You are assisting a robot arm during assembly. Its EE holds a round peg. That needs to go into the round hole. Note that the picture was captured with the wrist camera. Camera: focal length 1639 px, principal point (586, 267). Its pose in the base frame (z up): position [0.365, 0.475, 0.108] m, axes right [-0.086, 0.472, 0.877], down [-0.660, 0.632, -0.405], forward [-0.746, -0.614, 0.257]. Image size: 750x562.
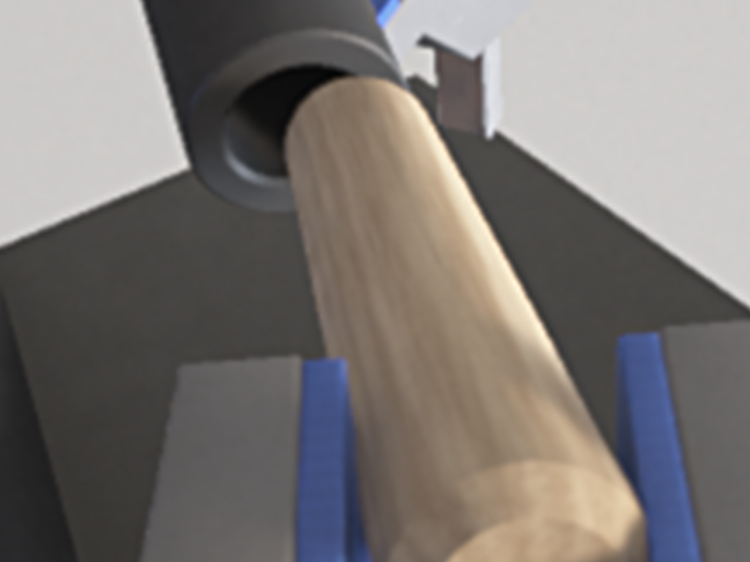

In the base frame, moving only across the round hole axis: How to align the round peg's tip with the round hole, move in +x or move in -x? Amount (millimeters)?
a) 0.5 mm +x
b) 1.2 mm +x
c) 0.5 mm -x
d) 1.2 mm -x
b
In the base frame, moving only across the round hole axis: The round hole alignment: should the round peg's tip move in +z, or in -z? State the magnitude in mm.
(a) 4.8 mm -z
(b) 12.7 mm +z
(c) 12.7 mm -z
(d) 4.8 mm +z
a
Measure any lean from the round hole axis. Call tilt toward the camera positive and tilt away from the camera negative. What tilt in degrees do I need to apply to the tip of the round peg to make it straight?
+27°
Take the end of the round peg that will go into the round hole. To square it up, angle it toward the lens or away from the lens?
Toward the lens
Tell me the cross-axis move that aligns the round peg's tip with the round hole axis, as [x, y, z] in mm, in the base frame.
[1.2, -0.7, -4.8]
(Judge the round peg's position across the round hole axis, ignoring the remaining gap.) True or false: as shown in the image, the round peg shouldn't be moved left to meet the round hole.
False
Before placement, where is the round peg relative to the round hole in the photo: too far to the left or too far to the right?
It's too far to the right.
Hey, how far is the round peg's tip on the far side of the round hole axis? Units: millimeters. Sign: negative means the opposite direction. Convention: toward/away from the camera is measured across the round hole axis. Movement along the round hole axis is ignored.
+1.5
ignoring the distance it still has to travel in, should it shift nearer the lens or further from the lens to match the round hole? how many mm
nearer the lens, 1.5 mm
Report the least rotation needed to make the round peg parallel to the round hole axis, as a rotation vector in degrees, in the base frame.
[3, 4, 26]
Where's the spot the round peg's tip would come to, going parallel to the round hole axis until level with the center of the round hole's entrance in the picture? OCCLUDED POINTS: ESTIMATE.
(349, 121)
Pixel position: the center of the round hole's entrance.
(300, 127)
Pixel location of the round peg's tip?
(358, 143)
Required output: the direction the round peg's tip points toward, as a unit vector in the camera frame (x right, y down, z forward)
[-0.22, -0.33, 0.92]
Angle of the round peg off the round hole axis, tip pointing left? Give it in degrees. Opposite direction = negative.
-1
